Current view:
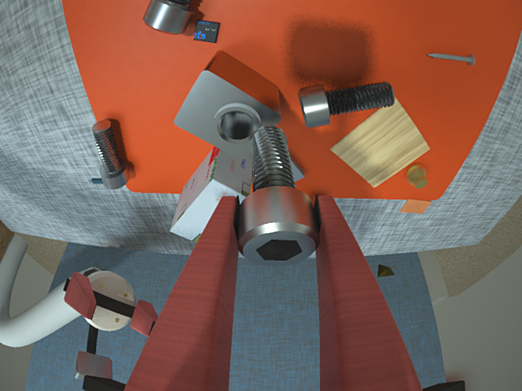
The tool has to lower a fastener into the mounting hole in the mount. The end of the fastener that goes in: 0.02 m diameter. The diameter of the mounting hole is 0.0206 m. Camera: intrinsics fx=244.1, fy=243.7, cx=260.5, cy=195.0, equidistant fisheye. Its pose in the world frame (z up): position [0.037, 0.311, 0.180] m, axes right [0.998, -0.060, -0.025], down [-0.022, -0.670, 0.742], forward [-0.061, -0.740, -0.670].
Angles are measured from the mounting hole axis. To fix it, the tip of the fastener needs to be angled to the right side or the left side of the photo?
It needs to be angled to the right side.
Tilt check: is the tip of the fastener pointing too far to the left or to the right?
left
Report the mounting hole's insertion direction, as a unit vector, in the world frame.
[0.00, 0.00, -1.00]
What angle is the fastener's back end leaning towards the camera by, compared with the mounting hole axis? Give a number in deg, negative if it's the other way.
+1
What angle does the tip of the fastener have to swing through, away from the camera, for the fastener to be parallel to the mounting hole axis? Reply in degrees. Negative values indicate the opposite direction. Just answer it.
-1
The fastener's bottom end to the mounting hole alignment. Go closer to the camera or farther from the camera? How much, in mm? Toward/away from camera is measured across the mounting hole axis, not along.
2 mm farther
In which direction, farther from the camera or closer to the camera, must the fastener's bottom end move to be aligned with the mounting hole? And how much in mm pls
2 mm farther
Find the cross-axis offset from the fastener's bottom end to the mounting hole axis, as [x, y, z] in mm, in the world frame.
[-19.8, 1.1, 0.0]
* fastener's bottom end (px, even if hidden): (269,139)
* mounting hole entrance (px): (236,128)
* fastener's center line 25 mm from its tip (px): (271,167)
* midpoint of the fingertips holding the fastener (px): (277,208)
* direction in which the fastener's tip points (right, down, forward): [-0.03, -0.74, 0.67]
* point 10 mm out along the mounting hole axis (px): (234,137)
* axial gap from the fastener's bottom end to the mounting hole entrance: 12 mm
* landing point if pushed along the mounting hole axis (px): (269,128)
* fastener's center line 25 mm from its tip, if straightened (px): (269,168)
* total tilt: 3 degrees
